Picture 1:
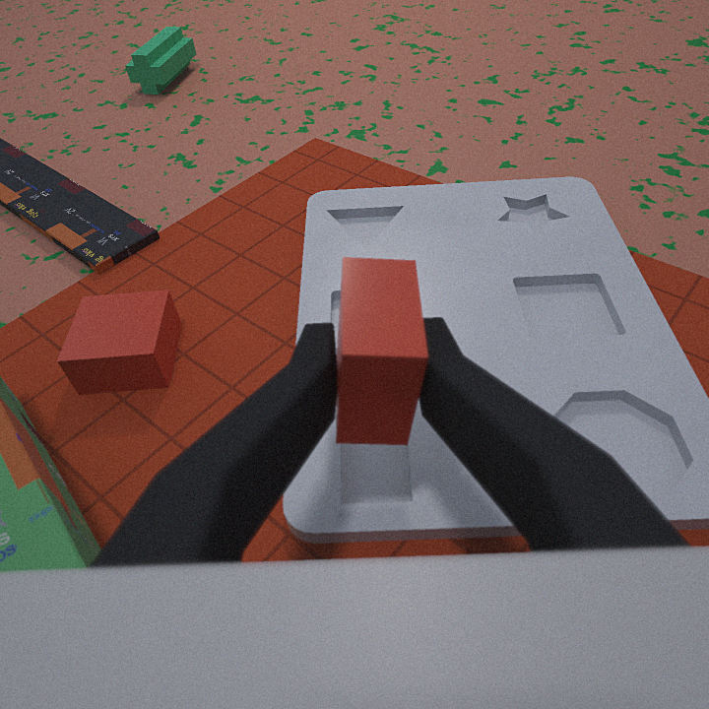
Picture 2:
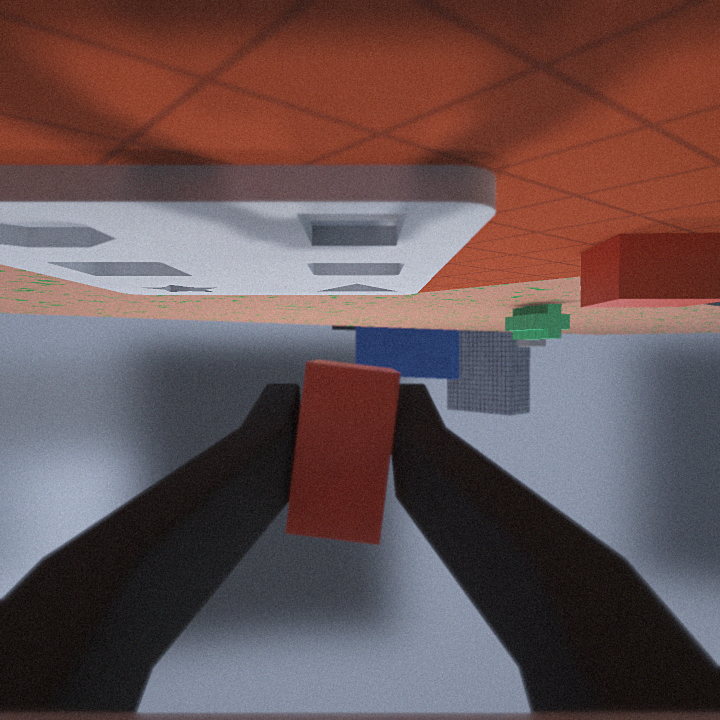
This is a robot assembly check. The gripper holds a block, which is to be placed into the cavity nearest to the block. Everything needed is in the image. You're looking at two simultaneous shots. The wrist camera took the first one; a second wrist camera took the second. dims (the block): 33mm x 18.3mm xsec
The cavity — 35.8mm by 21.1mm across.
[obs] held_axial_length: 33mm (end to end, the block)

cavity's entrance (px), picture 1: [374, 450]
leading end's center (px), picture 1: [369, 393]
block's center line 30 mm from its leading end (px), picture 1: [380, 313]
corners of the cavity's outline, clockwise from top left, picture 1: [340, 406], [404, 403], [412, 501], [340, 504]
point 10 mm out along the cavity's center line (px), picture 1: [373, 431]
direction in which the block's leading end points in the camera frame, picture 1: [-0.07, 0.67, 0.73]
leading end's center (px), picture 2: [354, 365]
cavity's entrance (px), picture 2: [353, 232]
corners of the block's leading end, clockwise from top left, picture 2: [306, 361], [318, 359], [392, 368], [400, 373]
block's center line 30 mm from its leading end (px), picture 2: [337, 500]
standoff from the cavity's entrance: 2.9 cm
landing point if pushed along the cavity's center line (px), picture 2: [354, 231]
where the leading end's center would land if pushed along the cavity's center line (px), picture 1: [373, 453]

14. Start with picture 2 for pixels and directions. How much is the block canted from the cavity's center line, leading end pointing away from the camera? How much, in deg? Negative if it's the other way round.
0.2

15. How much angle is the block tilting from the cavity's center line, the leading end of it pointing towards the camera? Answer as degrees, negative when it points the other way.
-0.2

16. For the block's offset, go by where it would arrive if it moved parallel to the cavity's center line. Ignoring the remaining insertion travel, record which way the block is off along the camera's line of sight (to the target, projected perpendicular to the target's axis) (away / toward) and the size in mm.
Toward, 1 mm

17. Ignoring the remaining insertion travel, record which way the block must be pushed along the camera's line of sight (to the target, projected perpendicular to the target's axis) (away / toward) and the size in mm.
Away, 1 mm

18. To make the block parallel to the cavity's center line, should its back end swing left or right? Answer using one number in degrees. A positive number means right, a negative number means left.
7.0

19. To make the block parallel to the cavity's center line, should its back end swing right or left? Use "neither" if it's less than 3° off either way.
right
